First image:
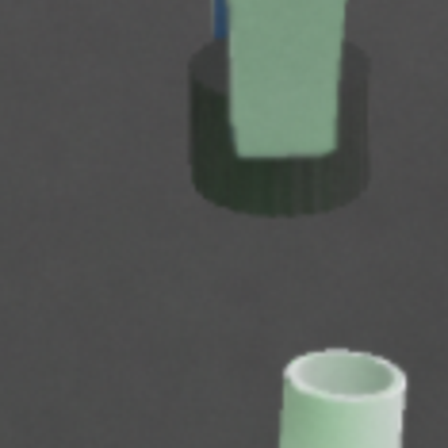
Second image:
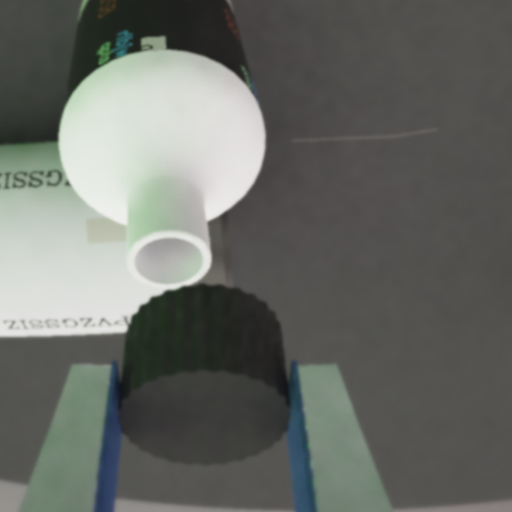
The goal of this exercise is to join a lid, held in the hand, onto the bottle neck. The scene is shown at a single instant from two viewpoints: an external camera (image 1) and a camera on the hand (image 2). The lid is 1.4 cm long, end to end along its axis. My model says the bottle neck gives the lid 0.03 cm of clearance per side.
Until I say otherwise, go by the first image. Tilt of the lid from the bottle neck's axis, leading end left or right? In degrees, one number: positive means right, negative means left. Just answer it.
4
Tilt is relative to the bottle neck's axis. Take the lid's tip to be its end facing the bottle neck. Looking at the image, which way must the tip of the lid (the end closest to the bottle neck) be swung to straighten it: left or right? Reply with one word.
left
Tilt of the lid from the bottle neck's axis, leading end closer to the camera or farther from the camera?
farther
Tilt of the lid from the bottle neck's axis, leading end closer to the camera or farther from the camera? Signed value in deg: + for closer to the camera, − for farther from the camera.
-5
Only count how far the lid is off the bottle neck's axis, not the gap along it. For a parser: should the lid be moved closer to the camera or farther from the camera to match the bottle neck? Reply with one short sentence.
It should be moved closer to the camera.
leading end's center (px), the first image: (280, 176)
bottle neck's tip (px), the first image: (345, 374)
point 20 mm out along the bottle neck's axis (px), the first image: (359, 215)
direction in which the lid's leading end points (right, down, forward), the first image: [-0.03, 0.90, 0.44]
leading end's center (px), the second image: (203, 337)
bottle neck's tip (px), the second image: (168, 261)
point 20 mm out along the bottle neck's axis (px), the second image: (175, 358)
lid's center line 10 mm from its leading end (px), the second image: (204, 396)
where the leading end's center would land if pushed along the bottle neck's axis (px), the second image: (192, 222)
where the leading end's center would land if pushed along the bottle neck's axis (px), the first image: (266, 359)
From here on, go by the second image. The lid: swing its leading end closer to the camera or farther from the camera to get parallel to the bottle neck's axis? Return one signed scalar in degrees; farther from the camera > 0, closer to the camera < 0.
-5
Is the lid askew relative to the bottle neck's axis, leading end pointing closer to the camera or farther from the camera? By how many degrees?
farther, 5 degrees
